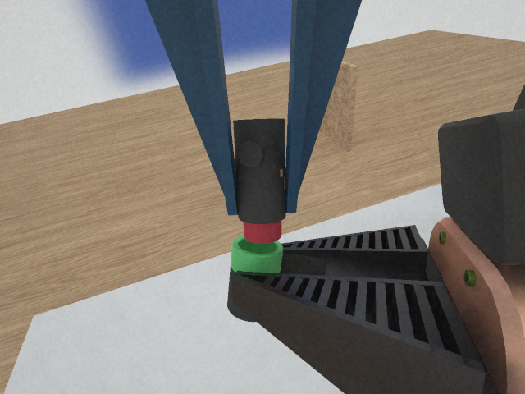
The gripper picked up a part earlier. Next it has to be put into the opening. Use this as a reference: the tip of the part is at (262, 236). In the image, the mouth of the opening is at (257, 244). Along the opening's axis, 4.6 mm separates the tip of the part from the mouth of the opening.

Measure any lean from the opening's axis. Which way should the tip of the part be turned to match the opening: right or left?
Left

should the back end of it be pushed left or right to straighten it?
right
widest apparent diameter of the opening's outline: 39 px
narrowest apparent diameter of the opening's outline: 16 px
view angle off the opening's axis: 66 degrees
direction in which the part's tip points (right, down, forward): [0.03, 0.97, 0.25]
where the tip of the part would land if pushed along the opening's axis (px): (261, 246)
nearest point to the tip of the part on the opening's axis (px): (258, 234)
